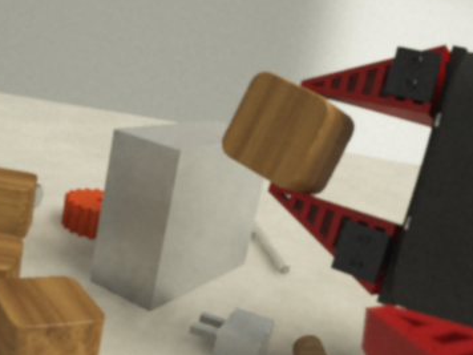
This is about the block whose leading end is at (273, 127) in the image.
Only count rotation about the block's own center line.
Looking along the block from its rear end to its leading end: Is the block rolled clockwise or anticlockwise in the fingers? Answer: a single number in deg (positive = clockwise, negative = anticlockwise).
-11
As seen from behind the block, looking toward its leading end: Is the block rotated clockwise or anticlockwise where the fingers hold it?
anticlockwise
